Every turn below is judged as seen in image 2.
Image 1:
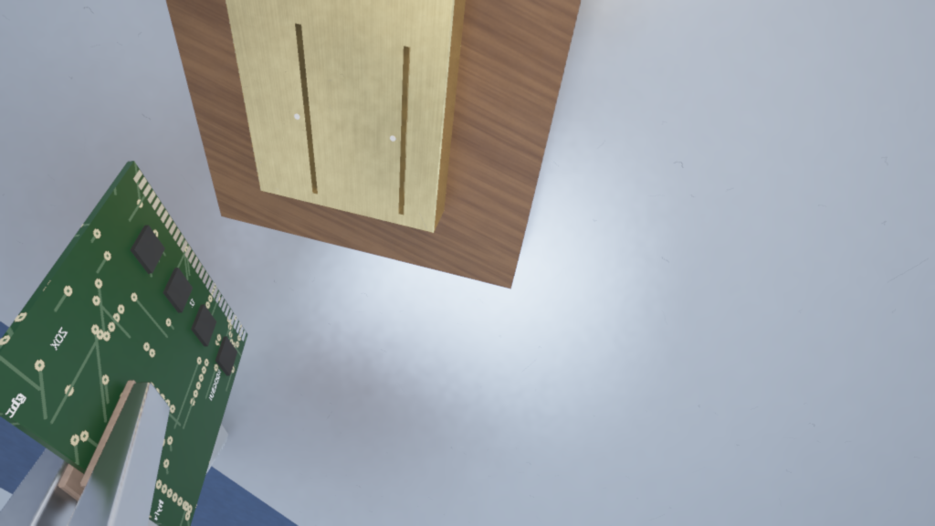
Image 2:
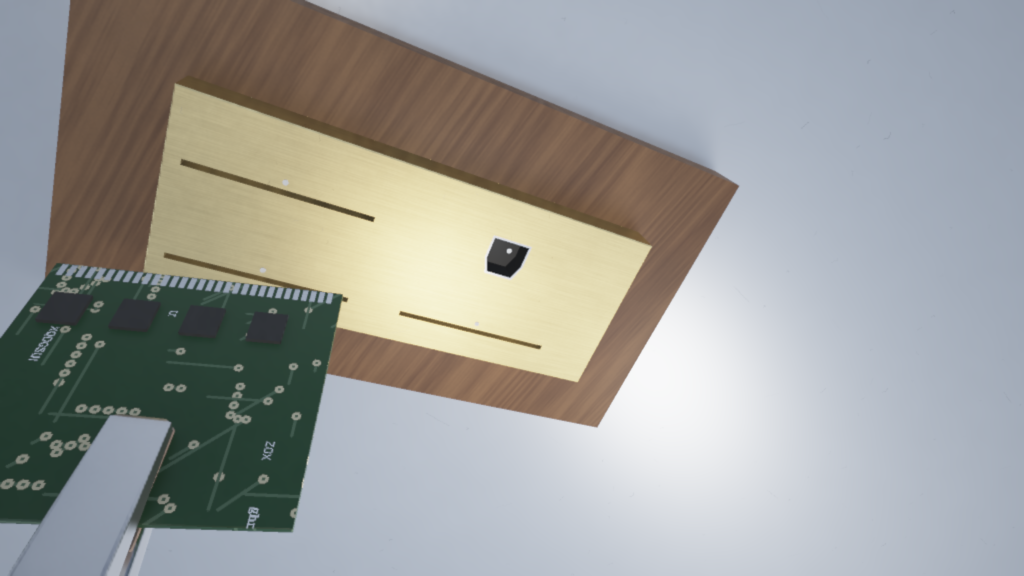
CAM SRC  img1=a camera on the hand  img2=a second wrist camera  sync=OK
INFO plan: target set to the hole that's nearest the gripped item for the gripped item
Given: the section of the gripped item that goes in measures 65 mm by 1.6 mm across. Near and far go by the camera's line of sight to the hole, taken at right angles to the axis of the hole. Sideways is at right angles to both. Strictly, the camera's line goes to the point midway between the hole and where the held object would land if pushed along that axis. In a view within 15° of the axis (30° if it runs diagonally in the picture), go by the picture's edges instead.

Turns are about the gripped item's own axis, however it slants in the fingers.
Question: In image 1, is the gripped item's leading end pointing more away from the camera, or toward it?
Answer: away
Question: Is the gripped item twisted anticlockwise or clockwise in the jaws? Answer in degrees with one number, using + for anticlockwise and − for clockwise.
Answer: 5
